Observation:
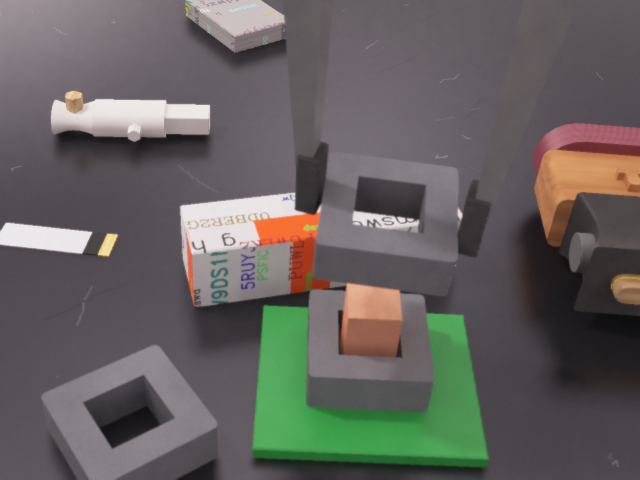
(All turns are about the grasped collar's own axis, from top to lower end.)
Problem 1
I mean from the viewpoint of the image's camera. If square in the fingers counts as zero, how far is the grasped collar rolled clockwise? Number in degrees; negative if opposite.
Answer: -11
